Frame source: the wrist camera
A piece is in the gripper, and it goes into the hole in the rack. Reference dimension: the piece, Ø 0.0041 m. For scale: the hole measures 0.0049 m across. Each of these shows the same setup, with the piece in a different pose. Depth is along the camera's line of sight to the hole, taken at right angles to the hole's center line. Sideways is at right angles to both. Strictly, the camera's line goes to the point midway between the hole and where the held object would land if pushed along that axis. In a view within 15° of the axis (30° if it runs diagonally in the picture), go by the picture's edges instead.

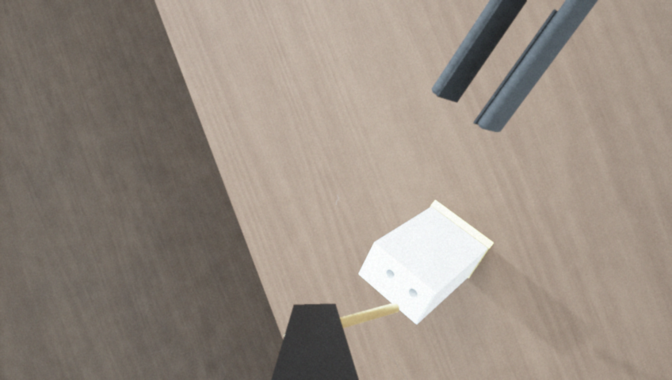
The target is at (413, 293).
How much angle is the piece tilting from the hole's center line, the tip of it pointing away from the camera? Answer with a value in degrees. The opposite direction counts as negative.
14
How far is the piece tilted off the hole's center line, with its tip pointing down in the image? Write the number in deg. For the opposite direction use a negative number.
12
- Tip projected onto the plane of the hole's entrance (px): (413, 293)
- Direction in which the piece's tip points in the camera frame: [0.61, 0.04, 0.79]

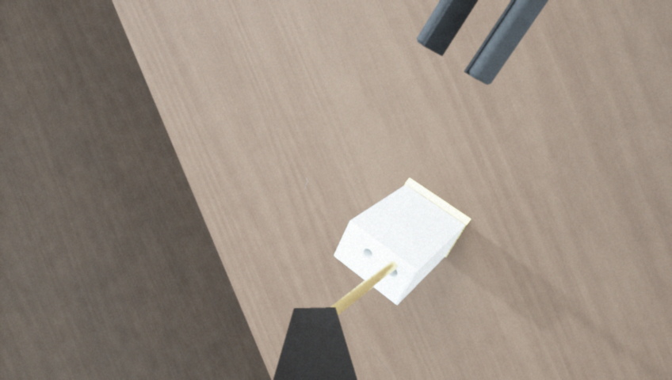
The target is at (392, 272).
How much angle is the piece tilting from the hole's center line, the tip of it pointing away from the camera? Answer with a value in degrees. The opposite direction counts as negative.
-1
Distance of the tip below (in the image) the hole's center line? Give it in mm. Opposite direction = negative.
-2.1
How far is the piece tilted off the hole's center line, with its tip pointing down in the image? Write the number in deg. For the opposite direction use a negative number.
2
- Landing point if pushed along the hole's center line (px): (393, 264)
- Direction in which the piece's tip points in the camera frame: [0.59, -0.28, 0.75]

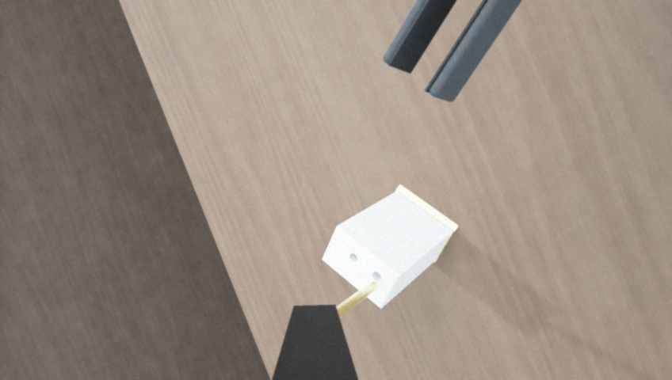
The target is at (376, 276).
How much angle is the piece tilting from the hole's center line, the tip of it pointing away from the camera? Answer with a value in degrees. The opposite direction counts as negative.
15
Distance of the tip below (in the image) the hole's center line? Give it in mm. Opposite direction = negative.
2.4
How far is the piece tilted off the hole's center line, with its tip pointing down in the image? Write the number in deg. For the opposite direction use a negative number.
1
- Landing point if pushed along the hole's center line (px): (377, 282)
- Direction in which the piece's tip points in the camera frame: [0.45, -0.11, 0.89]

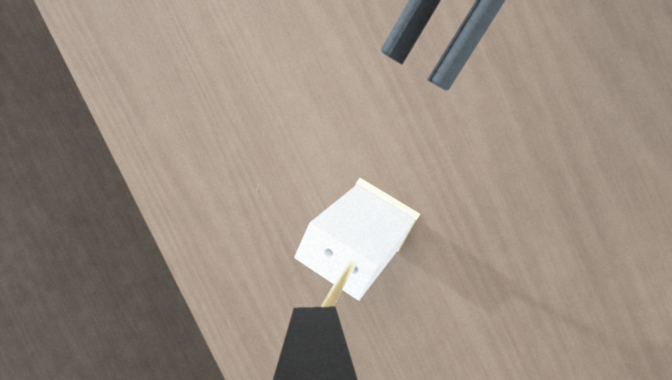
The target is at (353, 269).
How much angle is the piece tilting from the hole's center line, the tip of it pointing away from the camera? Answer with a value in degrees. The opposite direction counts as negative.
9
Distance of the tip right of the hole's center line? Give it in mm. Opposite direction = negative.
-2.3
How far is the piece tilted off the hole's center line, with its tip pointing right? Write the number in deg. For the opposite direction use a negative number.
-6
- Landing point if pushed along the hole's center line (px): (352, 262)
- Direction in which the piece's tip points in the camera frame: [0.27, -0.27, 0.92]

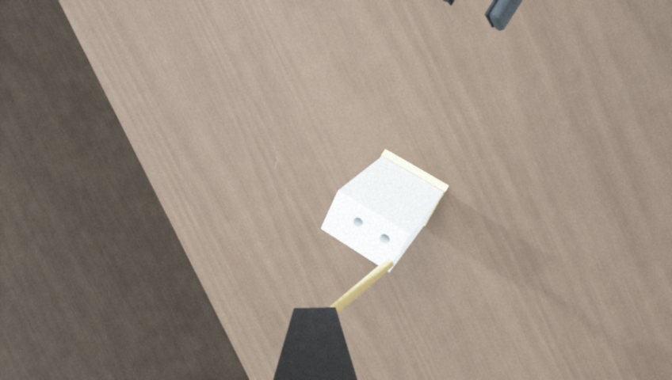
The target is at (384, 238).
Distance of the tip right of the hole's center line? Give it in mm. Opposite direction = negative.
8.0
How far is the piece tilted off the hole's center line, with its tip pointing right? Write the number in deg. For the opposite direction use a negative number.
8
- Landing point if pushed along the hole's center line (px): (391, 260)
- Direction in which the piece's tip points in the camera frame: [0.56, -0.29, 0.77]
